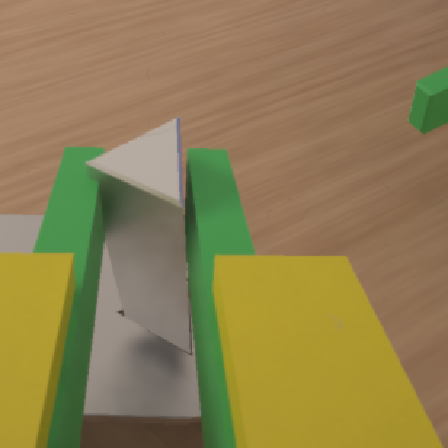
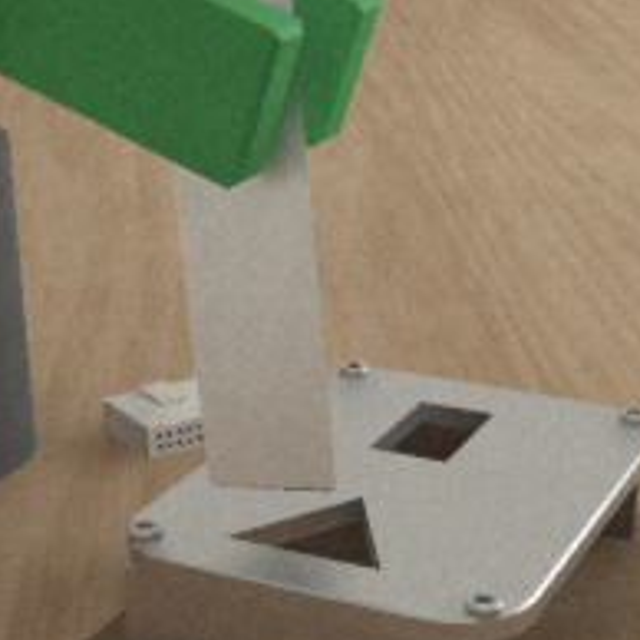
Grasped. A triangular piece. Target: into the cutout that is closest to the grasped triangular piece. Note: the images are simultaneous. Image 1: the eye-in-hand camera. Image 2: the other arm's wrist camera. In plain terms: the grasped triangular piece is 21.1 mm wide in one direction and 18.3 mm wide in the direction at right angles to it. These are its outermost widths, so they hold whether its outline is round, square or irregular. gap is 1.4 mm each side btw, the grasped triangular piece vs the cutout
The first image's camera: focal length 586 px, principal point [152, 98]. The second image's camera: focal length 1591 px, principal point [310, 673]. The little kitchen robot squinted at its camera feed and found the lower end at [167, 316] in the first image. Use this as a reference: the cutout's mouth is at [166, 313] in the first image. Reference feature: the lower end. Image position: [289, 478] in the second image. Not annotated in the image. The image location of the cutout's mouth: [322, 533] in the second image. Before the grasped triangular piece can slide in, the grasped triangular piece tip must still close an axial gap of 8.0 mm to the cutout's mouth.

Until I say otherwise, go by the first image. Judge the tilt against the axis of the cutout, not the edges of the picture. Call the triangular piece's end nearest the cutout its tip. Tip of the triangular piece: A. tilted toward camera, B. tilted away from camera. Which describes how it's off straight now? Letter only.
B
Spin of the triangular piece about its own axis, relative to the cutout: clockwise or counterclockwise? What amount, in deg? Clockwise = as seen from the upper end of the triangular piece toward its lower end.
1.1° counterclockwise
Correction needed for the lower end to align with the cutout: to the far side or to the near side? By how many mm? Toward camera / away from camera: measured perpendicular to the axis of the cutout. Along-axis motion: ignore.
6 mm to the far side
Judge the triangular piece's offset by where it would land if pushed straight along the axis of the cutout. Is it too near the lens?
Yes
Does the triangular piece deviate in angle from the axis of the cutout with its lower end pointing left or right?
Right
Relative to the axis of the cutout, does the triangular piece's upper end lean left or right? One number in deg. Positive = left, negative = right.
3.9
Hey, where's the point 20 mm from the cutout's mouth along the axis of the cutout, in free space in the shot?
[168, 275]
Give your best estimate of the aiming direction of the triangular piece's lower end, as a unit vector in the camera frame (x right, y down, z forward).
[0.06, 0.66, 0.75]
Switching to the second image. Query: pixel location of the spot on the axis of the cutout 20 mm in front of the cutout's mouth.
[323, 409]
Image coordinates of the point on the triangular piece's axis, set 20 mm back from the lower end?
[276, 346]
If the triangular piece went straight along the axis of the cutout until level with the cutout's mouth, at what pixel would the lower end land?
[289, 526]
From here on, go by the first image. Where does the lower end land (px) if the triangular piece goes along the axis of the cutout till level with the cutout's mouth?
[166, 331]
